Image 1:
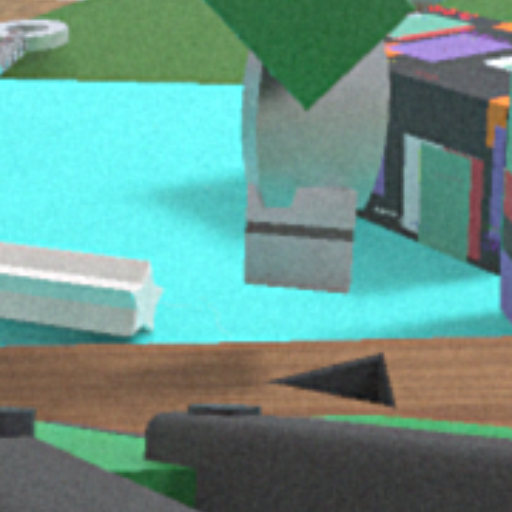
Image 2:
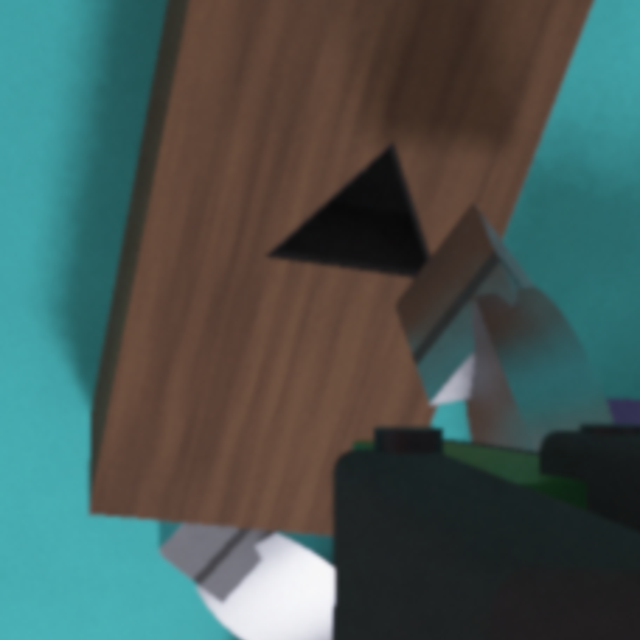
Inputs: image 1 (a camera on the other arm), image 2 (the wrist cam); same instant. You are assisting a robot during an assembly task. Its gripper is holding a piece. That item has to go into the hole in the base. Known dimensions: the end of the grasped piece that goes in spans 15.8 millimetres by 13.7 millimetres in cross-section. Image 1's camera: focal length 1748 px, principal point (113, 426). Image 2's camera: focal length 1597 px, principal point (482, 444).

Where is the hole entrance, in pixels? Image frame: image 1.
(348, 380)
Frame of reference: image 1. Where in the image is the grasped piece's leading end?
(302, 284)
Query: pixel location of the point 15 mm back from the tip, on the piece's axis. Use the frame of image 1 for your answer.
(309, 181)
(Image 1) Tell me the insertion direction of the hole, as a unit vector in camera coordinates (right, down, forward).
[0.04, 0.91, 0.41]
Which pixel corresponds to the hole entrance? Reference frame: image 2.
(366, 228)
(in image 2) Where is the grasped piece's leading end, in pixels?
(466, 262)
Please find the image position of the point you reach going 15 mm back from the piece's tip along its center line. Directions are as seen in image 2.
(508, 364)
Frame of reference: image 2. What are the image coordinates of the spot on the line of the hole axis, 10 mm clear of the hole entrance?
(375, 285)
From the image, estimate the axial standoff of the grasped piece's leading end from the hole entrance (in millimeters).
11.8
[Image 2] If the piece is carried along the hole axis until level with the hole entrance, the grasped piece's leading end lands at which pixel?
(451, 195)
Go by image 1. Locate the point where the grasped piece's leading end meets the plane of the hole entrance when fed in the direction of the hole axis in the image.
(302, 359)
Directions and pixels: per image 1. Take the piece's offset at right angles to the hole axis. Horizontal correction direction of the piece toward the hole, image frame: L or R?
R
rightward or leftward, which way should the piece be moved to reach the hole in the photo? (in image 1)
rightward
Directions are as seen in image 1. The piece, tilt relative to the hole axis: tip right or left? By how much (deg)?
3 degrees left
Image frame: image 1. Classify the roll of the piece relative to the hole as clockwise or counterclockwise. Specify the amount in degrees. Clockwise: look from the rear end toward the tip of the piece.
14 degrees counterclockwise
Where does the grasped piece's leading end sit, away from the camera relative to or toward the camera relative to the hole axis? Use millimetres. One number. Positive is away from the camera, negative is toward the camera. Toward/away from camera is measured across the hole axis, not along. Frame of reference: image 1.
+7.8
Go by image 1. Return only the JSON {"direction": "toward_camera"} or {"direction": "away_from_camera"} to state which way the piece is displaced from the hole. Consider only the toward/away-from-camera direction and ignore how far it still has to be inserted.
{"direction": "away_from_camera"}
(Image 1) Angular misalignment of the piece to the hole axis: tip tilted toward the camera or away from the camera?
Toward
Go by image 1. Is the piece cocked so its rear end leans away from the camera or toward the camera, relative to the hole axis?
Away
